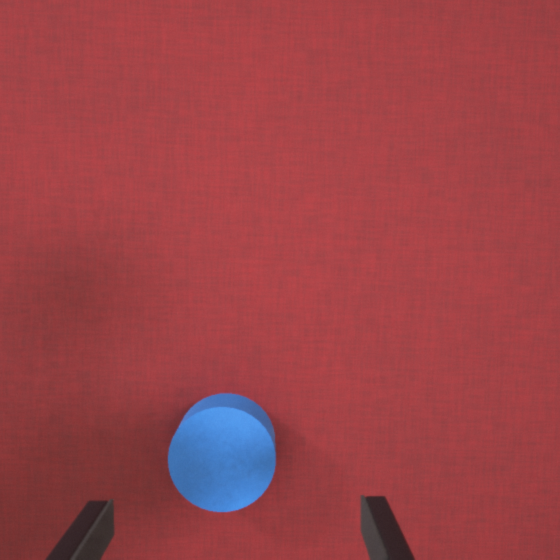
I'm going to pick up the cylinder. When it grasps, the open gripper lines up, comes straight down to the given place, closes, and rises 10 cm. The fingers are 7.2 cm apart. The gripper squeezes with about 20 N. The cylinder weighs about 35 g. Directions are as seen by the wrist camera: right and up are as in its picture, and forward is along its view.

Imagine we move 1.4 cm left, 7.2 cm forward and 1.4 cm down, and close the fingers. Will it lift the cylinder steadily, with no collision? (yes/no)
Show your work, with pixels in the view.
Open fingertips: [141, 464] and [301, 462]
Their height above the table: 2.3 cm
Way in: clear.
Between the pads: nothing. They close 0.3 cm short of it.
Answer: no

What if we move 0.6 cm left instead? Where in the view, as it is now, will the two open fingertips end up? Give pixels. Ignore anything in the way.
[94, 516] and [340, 512]

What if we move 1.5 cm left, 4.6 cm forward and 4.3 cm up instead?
[117, 346] and [301, 344]

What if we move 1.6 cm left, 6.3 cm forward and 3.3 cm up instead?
[128, 363] and [297, 361]
